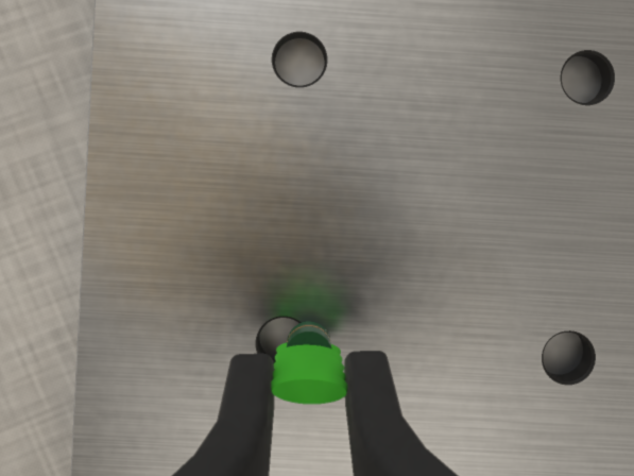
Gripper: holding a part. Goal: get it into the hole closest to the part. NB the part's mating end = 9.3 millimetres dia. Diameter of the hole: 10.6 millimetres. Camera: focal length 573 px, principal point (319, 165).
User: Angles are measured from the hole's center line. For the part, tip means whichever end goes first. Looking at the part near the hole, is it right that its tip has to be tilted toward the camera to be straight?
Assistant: Yes
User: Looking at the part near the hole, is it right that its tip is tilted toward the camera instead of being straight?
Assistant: No
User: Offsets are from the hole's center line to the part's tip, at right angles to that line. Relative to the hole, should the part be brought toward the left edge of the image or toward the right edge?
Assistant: It should be brought toward the left edge.
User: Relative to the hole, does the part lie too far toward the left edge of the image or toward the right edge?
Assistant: It lies too far toward the right edge.
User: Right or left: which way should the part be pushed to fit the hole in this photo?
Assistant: It should be pushed to the left.
